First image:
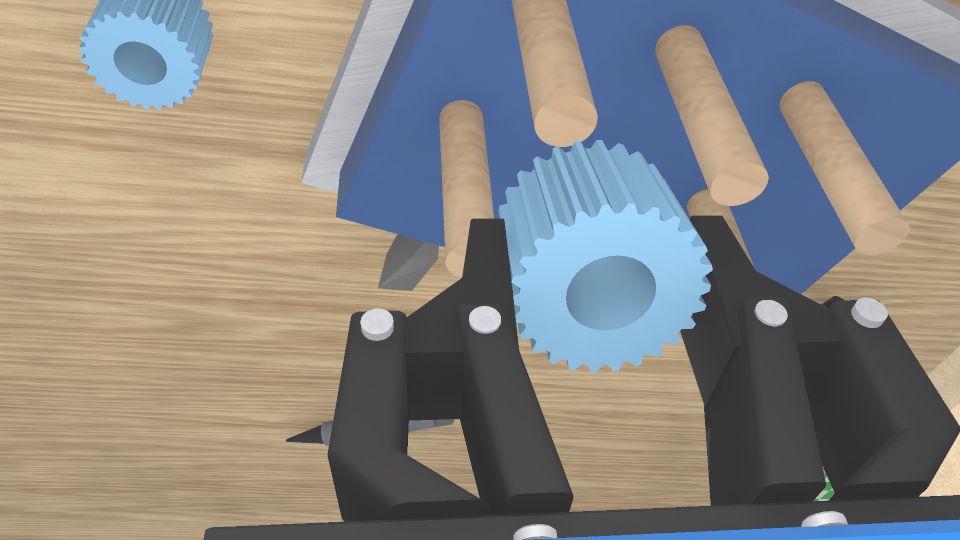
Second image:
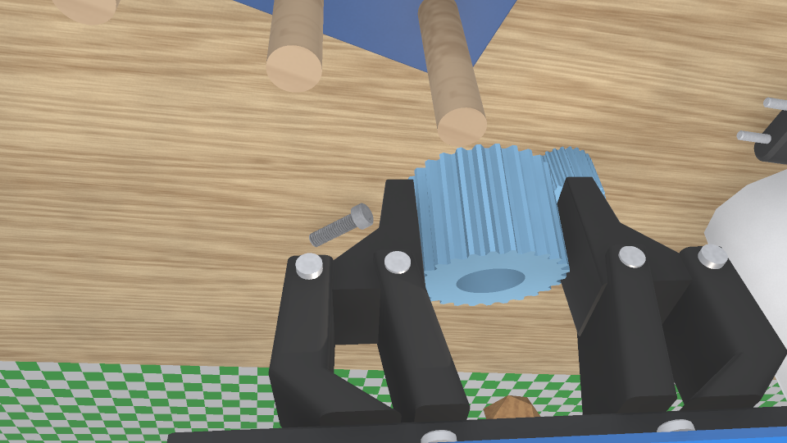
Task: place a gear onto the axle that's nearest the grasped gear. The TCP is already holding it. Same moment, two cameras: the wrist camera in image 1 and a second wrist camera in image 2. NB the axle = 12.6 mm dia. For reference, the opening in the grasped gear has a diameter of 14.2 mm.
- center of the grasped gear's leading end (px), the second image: (477, 183)
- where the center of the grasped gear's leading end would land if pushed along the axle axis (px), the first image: (565, 138)
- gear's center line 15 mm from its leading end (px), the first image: (600, 266)
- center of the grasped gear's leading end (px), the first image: (583, 221)
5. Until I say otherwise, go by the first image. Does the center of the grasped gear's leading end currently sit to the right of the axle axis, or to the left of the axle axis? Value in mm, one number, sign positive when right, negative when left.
-0.8
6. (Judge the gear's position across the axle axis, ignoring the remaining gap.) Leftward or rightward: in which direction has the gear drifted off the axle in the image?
Leftward
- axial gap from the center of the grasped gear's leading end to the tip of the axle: 24.1 mm
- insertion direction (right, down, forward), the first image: [-0.06, -0.75, 0.66]
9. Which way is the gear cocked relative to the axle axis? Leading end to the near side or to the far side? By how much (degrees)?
15° to the far side
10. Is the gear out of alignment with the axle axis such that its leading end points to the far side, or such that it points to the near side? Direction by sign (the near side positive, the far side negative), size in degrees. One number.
-15
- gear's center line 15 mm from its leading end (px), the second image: (485, 245)
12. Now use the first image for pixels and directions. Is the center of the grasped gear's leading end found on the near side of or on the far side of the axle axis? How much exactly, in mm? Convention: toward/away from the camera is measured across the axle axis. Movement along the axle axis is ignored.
4.0 mm to the far side
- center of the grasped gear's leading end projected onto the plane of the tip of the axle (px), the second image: (462, 114)
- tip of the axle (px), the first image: (565, 122)
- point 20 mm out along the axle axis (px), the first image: (581, 189)
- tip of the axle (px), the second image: (462, 127)
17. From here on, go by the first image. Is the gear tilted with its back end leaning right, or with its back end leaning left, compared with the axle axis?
right
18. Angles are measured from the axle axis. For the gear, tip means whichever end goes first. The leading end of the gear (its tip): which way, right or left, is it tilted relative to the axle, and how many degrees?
Left, 4°
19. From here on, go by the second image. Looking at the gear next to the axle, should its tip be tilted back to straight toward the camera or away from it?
Its tip should be tilted back away from the camera.
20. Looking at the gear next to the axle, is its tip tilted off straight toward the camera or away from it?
Its tip is tilted off toward the camera.
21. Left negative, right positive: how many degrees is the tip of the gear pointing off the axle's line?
4°
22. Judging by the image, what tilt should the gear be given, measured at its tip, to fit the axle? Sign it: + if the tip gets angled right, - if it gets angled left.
-4°
